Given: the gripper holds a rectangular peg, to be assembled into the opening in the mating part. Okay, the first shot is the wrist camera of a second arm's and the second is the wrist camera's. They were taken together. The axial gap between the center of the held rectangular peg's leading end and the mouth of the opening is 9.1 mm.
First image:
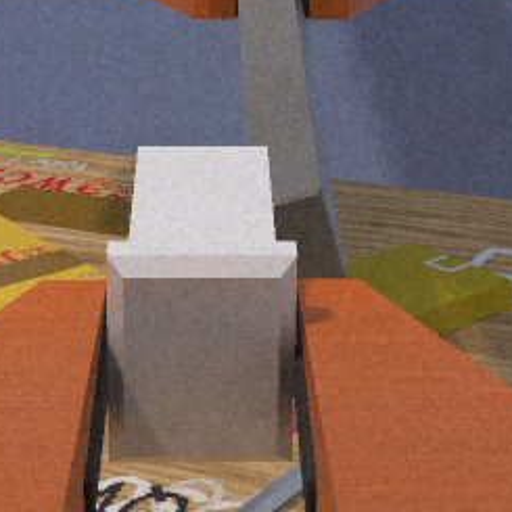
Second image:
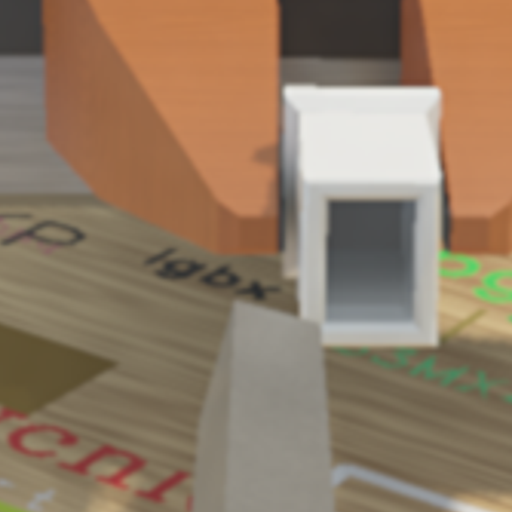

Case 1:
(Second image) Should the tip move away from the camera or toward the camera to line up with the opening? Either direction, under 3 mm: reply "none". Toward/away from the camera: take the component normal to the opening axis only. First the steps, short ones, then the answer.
The second image: tip at (259, 370), opening at (370, 263)
The first image: tip at (297, 246), opening at (202, 221)
Let g be the gap along the axis, d the offset away from the second image's camera, and s the offset to the right in the second image
s ≈ -10.3 mm
In the second image it looks 8.0 mm out along the axis: 0.31 g + 0.95 d + 0.07 s = 8.0
In the first image it looks -2.6 mm out along the axis: 0.41 g - 0.91 d + 0.06 s = -2.6
Solving: g = 9.0 mm, d = 6.2 mm
Final answer: Toward

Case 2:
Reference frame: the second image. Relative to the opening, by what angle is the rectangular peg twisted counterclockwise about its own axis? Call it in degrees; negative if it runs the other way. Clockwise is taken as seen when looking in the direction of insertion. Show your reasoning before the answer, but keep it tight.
Across its tip, its midline runs from (222, 360) to (296, 381)
Matched to the opening, that would run from (221, 370) to (298, 370)
So it's rolled about 16° clockwise
Final answer: -16

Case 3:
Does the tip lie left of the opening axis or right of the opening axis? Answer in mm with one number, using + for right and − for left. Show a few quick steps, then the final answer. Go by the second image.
Tip at (259, 370), opening at (370, 263)
Gap along the axis ≈ 9.1 mm
Pushed straight in, it lands at (260, 336)
Its miss has a component of 114.4 px left
Scale that way ≈ 11.07 px/mm
Offset = 114.4 / 11.07 = 10.3 mm
Final answer: -10.3

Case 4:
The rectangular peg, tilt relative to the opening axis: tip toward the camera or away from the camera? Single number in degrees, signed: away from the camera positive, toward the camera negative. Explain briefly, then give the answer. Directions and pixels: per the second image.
If it were straight, the rectangular peg would be seen about 20° from end-on
It's seen about 17° from end-on
Its tail end leans 20 - 17 = 3° toward the camera, so its tip points away from the camera
Final answer: 3

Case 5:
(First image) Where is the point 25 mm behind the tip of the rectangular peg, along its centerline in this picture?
(287, 144)

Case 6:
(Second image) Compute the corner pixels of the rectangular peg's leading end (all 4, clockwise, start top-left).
(239, 305), (313, 325), (280, 435), (206, 415)

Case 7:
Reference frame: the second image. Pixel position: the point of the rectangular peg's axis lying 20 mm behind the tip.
(258, 443)

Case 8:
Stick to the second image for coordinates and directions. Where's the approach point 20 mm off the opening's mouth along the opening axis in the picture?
(380, 337)

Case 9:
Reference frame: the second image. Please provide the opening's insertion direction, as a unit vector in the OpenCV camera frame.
[-0.04, -0.27, 0.96]

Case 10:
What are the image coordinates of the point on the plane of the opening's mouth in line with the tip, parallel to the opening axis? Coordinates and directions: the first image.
(302, 285)

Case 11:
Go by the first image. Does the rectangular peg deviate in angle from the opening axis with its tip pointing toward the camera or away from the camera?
Away
